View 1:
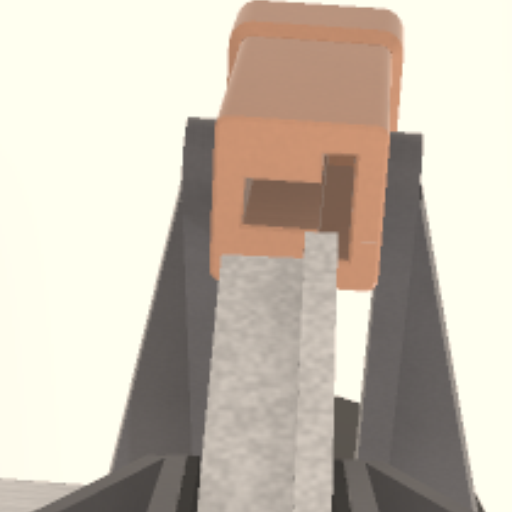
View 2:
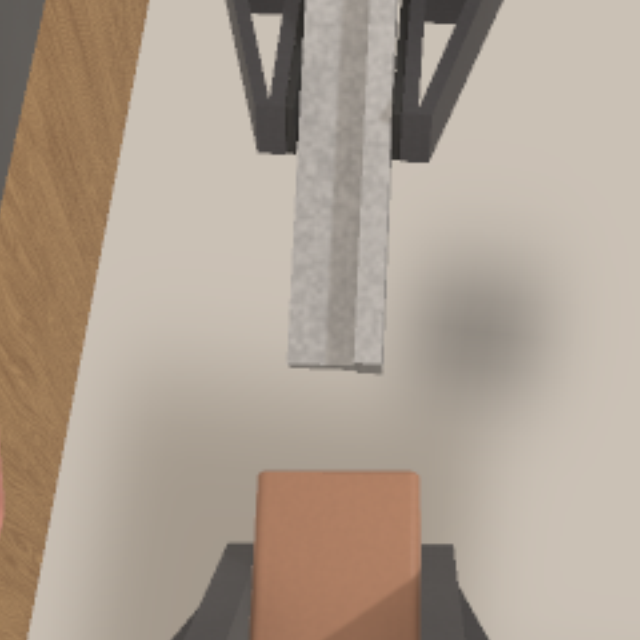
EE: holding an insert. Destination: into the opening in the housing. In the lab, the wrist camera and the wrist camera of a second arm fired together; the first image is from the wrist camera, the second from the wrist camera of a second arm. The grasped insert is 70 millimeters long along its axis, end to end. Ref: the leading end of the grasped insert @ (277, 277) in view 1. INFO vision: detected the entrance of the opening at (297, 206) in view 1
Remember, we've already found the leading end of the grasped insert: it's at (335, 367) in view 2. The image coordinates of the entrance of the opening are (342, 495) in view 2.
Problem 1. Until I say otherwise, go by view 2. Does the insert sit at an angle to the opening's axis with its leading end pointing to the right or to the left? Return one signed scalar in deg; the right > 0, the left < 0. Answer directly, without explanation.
-1

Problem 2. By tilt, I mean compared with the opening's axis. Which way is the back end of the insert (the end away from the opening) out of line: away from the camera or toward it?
Toward it

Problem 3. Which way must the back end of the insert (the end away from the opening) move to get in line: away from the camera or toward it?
Away from the camera

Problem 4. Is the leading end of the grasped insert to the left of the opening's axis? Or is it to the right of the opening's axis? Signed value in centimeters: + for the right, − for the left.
-0.12

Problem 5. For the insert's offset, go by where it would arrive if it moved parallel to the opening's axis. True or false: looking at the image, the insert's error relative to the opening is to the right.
False

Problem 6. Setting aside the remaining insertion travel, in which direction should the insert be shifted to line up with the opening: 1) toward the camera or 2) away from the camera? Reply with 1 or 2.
2

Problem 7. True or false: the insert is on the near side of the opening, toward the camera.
True
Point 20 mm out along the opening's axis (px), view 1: (287, 271)
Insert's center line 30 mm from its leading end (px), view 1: (265, 485)
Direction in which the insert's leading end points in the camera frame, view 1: [0.03, -0.70, 0.71]
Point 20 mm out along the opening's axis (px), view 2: (345, 340)
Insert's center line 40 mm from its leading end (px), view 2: (349, 49)
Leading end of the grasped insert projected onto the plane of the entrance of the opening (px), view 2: (331, 488)
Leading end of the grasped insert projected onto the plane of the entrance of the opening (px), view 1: (286, 227)

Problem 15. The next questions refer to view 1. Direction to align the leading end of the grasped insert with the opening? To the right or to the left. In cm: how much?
Right, 0.09 cm
